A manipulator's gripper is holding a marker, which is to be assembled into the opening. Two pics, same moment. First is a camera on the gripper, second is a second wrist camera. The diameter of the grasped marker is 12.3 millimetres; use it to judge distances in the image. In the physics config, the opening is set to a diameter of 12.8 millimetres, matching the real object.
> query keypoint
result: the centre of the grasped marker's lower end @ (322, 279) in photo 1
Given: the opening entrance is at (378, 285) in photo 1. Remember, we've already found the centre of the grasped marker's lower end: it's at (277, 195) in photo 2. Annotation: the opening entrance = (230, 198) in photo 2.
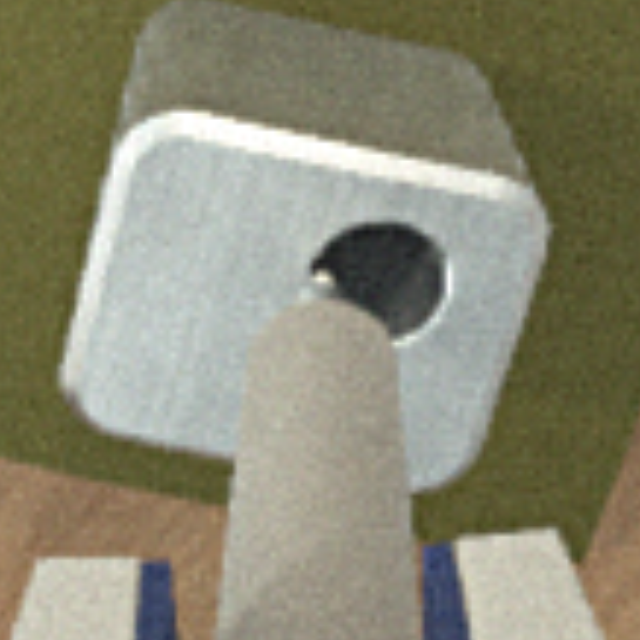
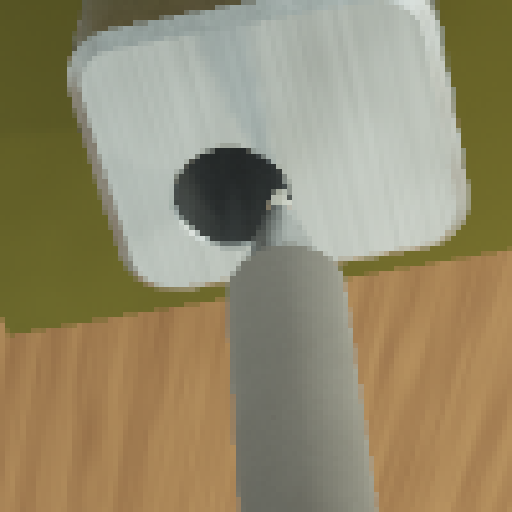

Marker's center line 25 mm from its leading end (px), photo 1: (321, 400)
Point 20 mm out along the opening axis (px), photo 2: (225, 302)
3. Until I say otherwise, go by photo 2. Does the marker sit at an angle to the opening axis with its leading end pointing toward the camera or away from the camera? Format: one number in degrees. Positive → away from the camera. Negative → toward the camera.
0
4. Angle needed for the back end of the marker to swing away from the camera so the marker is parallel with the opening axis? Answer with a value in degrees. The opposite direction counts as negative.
0
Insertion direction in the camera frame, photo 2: [-0.03, -0.50, 0.87]
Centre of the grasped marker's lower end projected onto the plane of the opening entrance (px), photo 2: (277, 189)
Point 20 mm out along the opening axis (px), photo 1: (397, 385)
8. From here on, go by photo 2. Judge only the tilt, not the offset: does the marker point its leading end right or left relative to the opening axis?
Left
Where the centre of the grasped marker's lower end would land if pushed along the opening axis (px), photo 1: (321, 274)
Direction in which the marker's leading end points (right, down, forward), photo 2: [-0.08, -0.50, 0.86]
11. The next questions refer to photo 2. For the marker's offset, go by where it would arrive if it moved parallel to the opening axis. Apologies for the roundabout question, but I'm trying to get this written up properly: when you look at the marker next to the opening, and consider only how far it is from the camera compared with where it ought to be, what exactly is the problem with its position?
It's too close to the camera
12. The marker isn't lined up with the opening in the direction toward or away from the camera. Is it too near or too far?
Too near
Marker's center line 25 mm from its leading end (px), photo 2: (290, 329)
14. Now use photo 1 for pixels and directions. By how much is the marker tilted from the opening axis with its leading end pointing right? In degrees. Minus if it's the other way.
+2
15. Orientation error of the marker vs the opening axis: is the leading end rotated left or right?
Right
